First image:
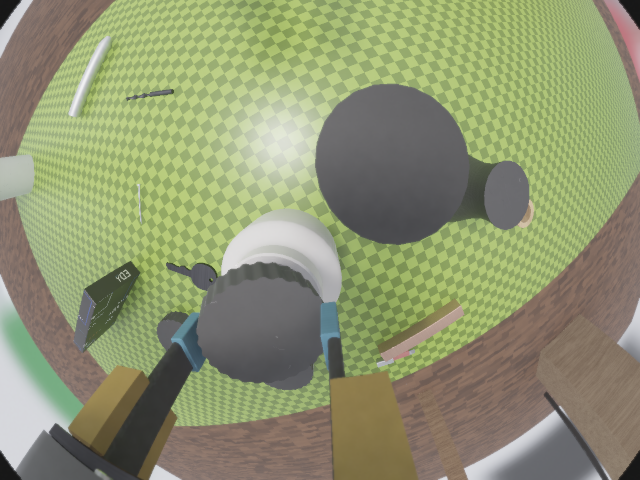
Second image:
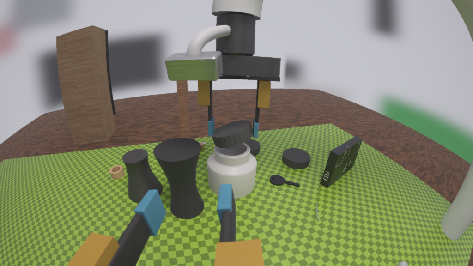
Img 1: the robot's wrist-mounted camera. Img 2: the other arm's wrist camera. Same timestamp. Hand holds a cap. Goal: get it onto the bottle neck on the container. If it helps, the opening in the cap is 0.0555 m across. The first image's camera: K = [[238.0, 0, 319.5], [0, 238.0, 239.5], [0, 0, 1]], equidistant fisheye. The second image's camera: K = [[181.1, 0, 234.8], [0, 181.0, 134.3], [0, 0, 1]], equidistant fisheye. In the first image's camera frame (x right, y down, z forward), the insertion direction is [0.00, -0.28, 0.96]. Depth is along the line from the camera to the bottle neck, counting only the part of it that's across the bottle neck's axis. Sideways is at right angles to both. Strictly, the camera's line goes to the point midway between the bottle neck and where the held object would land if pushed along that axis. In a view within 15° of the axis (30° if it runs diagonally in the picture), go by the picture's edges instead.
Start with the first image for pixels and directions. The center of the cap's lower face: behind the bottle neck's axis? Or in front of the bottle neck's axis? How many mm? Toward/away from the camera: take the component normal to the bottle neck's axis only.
Behind, 1 mm
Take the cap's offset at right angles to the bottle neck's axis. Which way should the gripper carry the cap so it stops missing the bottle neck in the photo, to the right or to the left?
It should carry it to the right.
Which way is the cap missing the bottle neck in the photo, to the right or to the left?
It's missing it to the left.
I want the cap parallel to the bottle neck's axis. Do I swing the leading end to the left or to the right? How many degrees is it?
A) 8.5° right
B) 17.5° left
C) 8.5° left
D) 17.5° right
D
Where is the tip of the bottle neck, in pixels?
(272, 301)
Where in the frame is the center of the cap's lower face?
(261, 318)
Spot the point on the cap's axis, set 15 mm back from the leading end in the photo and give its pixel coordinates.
(265, 337)
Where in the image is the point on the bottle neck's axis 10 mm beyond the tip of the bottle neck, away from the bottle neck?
(269, 311)
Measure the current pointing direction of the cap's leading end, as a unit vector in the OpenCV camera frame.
[-0.32, -0.27, 0.91]
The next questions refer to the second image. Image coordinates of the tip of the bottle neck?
(232, 147)
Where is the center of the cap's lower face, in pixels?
(234, 138)
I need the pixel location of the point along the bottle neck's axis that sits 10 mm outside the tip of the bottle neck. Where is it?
(232, 142)
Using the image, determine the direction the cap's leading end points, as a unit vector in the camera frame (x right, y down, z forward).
[0.29, 0.90, 0.34]
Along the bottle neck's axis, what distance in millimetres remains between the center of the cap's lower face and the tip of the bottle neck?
17 mm
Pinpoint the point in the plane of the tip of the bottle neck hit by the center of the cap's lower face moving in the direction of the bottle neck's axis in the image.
(233, 148)
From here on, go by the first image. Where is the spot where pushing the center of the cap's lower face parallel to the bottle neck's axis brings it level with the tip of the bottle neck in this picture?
(268, 301)
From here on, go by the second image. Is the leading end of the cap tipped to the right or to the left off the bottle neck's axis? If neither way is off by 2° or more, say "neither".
Right
